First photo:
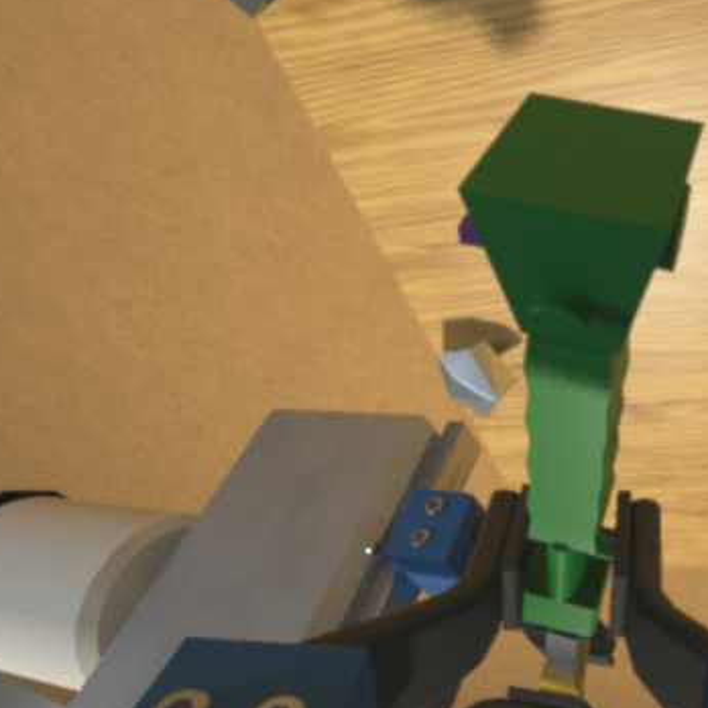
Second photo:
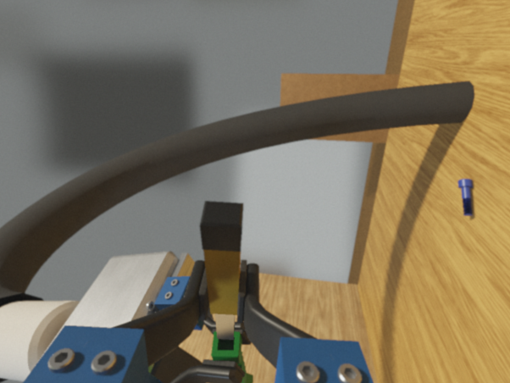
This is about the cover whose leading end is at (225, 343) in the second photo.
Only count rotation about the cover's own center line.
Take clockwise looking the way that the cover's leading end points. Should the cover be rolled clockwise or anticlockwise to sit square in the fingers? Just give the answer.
anticlockwise
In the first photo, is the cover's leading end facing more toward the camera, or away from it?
away
